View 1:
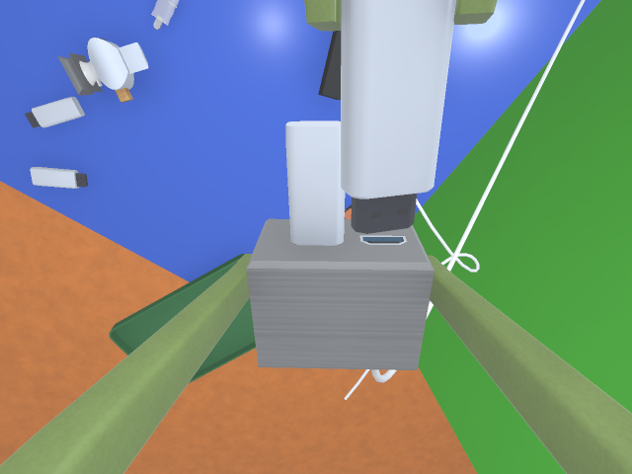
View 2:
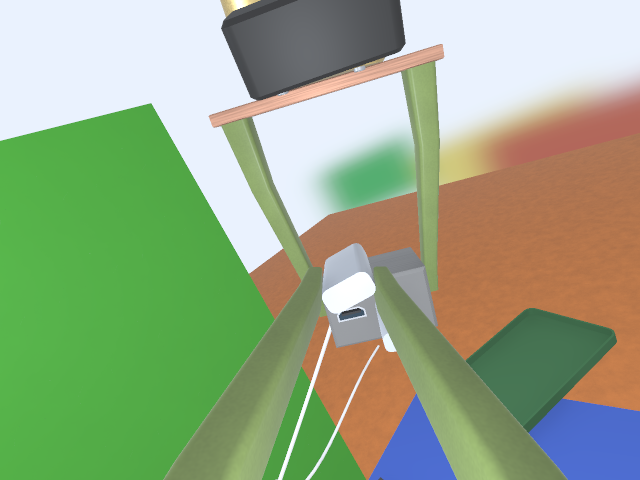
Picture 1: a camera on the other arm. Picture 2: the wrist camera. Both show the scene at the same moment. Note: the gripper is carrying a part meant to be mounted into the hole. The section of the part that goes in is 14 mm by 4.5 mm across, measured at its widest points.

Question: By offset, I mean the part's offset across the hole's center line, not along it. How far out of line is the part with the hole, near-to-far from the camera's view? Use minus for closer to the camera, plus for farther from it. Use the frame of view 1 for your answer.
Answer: -42 mm
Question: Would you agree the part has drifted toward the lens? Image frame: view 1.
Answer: Yes
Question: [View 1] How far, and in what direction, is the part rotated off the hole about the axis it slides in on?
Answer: 16 degrees counterclockwise
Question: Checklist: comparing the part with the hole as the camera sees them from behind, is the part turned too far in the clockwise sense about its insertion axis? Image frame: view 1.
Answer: No
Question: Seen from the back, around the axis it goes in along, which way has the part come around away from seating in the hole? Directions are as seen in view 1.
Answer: Counterclockwise
